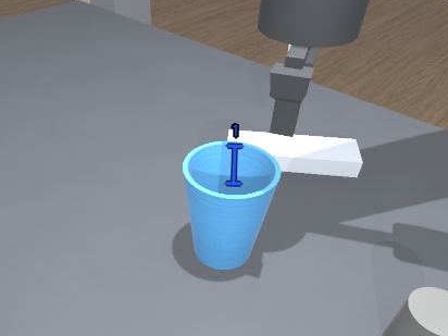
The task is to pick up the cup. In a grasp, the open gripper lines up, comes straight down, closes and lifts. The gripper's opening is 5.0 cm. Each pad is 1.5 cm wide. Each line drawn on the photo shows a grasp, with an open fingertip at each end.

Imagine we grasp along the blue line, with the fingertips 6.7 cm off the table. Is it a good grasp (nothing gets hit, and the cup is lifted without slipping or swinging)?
Yes
